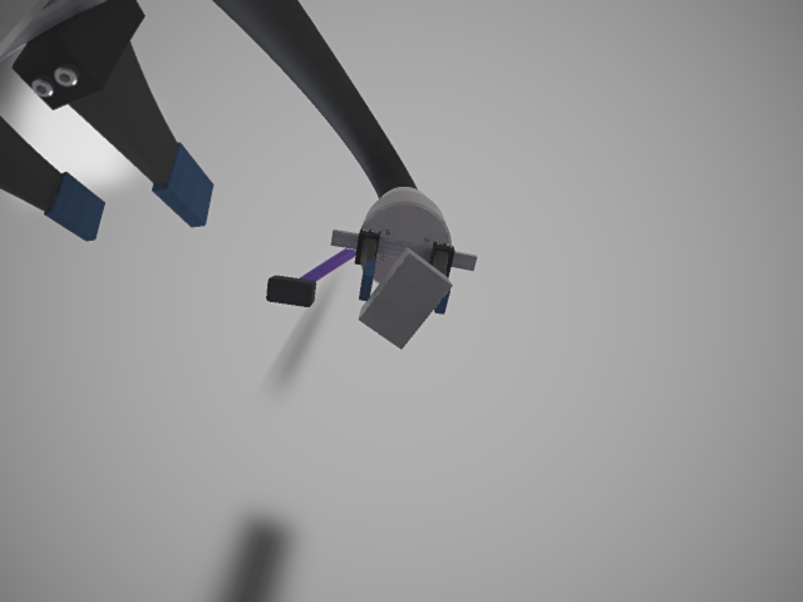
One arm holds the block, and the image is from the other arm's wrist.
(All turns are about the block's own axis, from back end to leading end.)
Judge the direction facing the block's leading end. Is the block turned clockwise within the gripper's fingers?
yes
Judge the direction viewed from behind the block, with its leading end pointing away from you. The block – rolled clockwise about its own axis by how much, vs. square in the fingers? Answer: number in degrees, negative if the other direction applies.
-27
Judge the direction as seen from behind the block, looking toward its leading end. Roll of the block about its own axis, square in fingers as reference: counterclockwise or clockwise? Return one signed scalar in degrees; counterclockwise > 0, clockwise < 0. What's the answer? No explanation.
27
